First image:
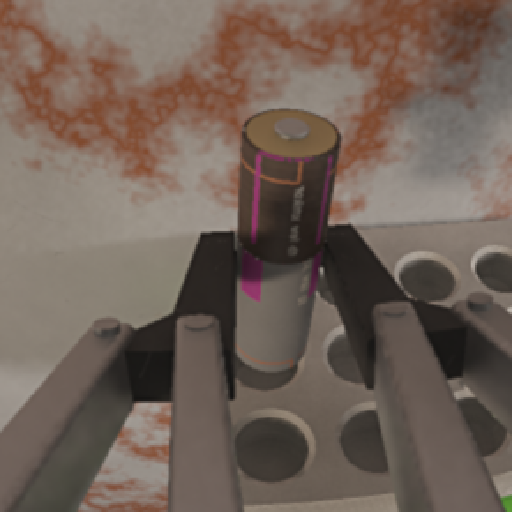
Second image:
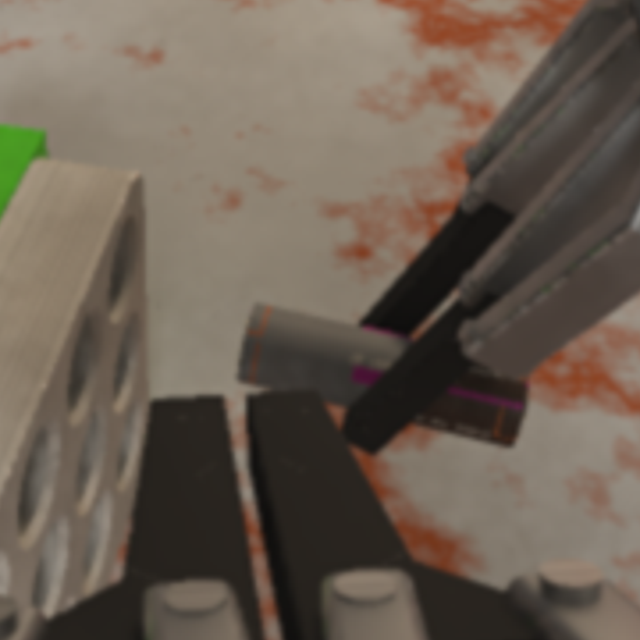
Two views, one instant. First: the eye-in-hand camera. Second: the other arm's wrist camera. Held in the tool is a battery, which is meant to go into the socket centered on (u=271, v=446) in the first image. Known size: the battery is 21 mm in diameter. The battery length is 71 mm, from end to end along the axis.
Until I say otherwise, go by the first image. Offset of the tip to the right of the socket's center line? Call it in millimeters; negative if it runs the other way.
-2

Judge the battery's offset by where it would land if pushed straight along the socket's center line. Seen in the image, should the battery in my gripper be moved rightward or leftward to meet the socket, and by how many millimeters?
Rightward, 2 mm

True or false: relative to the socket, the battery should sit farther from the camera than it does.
False

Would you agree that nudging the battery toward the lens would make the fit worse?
No

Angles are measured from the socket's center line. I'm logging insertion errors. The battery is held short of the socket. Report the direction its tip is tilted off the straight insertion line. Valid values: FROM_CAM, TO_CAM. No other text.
TO_CAM

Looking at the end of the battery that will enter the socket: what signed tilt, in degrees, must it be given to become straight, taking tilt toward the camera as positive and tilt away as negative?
-3°

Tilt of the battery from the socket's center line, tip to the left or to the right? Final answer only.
Left

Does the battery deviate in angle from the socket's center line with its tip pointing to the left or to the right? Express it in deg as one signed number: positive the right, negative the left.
-3
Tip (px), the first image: (270, 342)
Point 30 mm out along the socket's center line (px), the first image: (273, 401)
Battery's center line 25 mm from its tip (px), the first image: (276, 283)
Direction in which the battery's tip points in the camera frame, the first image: [-0.06, 0.85, 0.53]
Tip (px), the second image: (246, 342)
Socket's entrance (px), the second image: (123, 269)
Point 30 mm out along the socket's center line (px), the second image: (241, 287)
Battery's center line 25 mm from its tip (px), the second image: (342, 364)
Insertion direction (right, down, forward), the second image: [-0.98, -0.14, 0.14]
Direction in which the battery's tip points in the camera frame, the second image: [-0.97, -0.21, 0.15]
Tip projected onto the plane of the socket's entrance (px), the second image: (125, 322)
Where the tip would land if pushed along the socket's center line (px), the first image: (268, 396)
